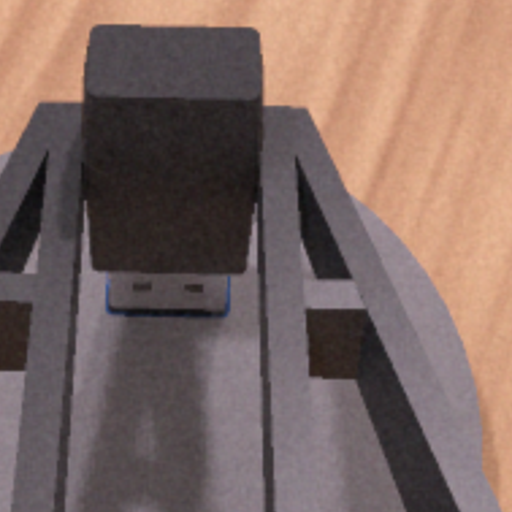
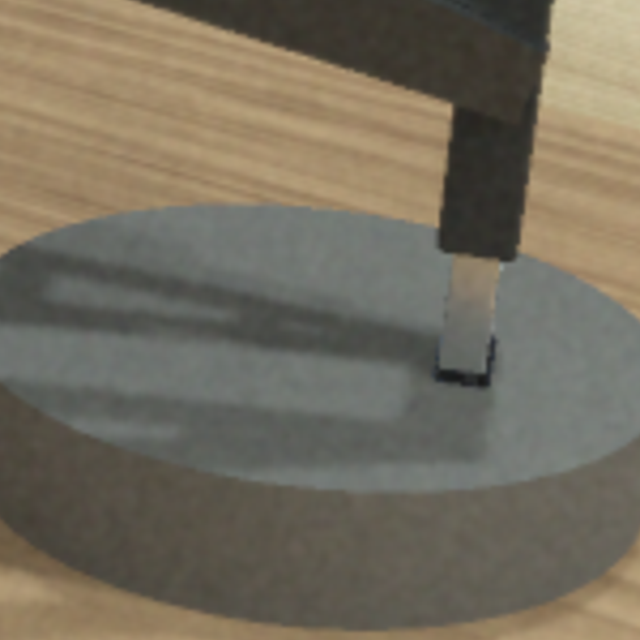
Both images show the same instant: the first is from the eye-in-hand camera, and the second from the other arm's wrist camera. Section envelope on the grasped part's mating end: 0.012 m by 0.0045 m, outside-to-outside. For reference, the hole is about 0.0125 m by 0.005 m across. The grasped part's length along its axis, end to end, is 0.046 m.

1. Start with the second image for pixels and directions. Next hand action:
It's lined up and straight, so guide it straight in.
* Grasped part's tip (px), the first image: (167, 289)
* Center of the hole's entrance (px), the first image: (167, 292)
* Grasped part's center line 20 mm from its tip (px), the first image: (170, 205)
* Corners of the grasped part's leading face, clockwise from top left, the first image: (111, 268), (224, 271), (224, 310), (110, 308)
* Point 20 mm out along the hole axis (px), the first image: (169, 209)
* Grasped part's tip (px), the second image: (465, 348)
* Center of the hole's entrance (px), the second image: (465, 358)
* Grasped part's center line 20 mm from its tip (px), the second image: (491, 148)
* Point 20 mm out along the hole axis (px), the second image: (491, 159)
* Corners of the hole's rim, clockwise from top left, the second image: (444, 330), (493, 337), (486, 387), (434, 380)
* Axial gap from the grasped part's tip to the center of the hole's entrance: 1 mm
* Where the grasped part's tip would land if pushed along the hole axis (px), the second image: (464, 358)
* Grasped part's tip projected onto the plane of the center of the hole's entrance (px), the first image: (167, 293)

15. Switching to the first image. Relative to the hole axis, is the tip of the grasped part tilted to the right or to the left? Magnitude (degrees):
0°
